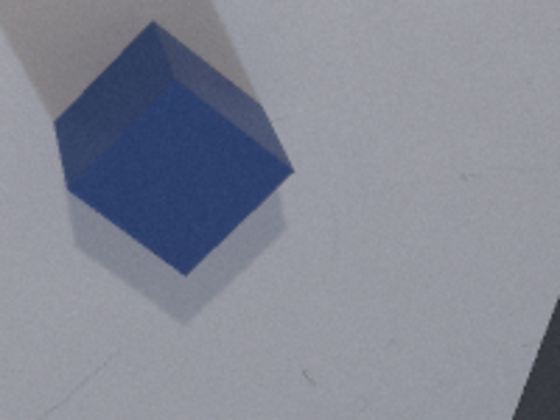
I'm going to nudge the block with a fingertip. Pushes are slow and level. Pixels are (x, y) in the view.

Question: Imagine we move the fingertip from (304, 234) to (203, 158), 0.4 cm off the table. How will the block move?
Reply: It slides along with almost no turn.
